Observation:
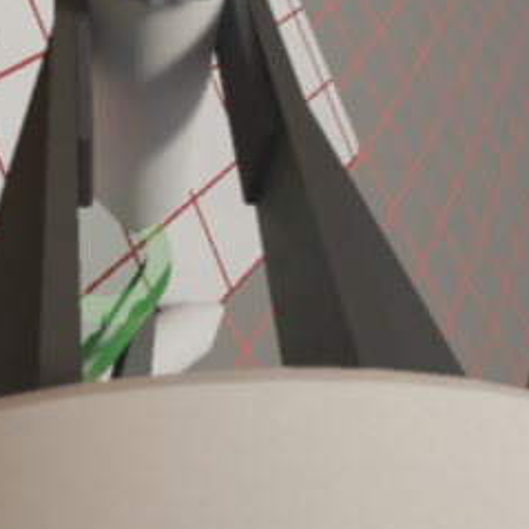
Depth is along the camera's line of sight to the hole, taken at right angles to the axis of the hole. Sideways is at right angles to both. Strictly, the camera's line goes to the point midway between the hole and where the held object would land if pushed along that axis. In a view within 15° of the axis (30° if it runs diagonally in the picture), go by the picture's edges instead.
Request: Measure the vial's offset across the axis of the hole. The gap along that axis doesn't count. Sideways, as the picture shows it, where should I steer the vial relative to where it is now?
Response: Further left

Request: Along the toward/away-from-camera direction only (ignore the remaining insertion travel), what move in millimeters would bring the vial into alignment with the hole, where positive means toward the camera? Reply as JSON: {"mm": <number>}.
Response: {"mm": 7.1}

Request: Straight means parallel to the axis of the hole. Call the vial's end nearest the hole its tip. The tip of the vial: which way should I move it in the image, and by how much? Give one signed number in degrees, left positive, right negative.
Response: 13°

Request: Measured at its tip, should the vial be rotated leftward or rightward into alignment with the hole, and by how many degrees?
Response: Leftward, 13°
